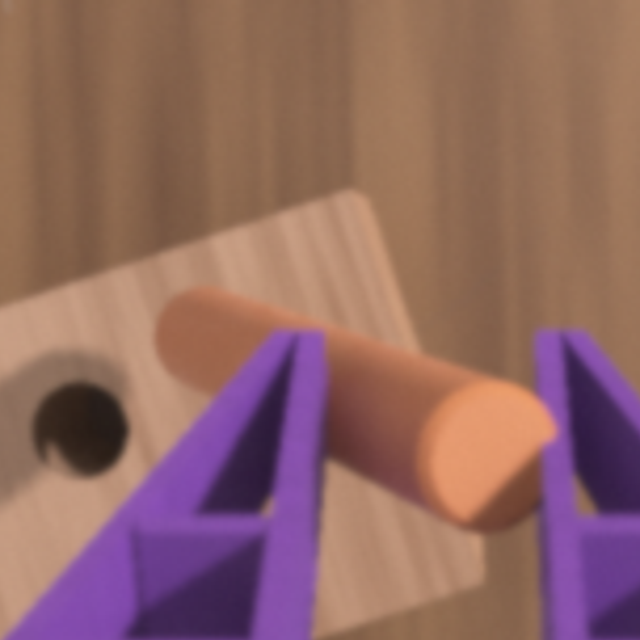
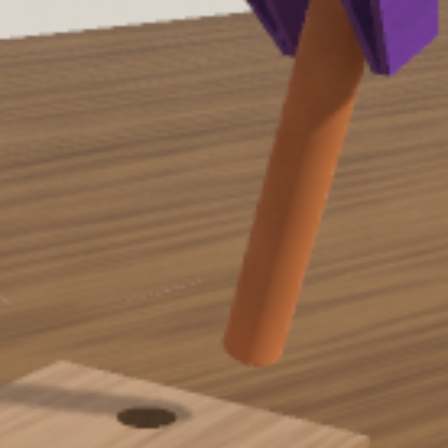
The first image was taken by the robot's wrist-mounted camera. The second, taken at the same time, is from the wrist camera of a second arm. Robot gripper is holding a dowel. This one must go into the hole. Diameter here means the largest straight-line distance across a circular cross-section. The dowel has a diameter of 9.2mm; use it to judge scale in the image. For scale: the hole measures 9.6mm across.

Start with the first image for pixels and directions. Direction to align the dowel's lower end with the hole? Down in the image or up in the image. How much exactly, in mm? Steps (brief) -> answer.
Tip at (202, 336), hole at (80, 430)
Gap along the axis ≈ 13.1 mm
Pushed straight in, it lands at (219, 330)
Its miss has a component of 100.3 px up in the image
Scale that way ≈ 10.36 px/mm
Offset = 100.3 / 10.36 = 9.7 mm
Answer: 9.7 mm down
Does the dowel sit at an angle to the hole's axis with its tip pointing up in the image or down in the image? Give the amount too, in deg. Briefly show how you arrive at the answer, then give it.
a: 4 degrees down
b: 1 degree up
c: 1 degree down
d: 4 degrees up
Tip at (202, 336)
50 mm back along its center line: (384, 413)
If it were straight, that would be at (108, 366)
The difference has a component of 50.9 px down in the image
At about 14.85 px/mm, that's 50.9 / 14.85 = 3.4 mm
Its back end leans asin(3.4 / 50) = 4° that way, so its tip points up in the image
Answer: d
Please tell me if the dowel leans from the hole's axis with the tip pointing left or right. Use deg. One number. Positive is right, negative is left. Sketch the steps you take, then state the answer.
Tip at (202, 336)
50 mm back along its center line: (384, 413)
If it were straight, that would be at (108, 366)
The difference has a component of 270.5 px right
At about 14.88 px/mm, that's 270.5 / 14.88 = 18.2 mm
Its back end leans asin(18.2 / 50) = 21° that way, so its tip points left
Answer: -21
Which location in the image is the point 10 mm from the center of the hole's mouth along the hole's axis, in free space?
(60, 440)
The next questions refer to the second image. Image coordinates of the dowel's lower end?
(251, 349)
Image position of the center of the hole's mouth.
(146, 417)
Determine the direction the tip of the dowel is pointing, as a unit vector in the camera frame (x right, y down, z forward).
[-0.15, 0.73, 0.67]
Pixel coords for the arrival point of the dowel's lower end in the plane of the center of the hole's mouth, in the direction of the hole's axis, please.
(248, 430)
